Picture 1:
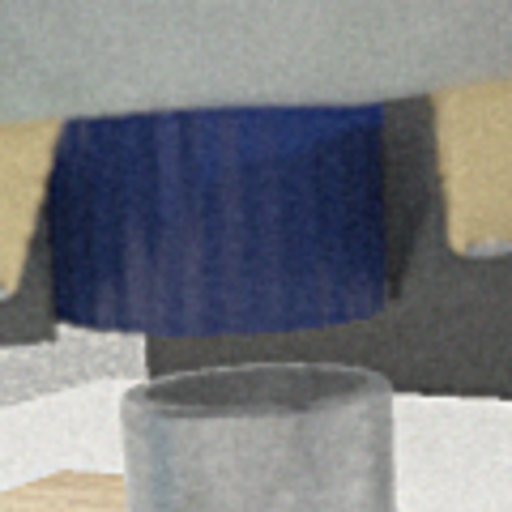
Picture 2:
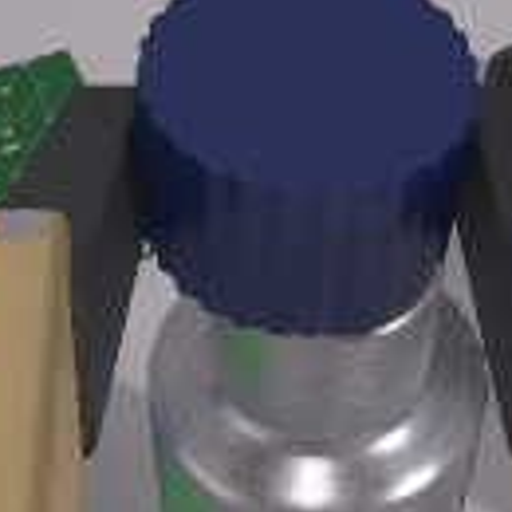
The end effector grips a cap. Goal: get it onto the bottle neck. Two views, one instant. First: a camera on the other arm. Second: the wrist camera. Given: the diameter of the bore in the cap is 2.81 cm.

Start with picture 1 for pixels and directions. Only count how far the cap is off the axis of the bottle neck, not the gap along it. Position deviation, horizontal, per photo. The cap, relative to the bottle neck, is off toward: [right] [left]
Left
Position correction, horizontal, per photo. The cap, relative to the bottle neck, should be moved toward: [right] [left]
Right
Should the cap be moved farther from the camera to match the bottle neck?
Yes
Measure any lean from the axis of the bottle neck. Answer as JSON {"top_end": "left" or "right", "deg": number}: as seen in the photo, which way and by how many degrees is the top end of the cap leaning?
{"top_end": "right", "deg": 2}
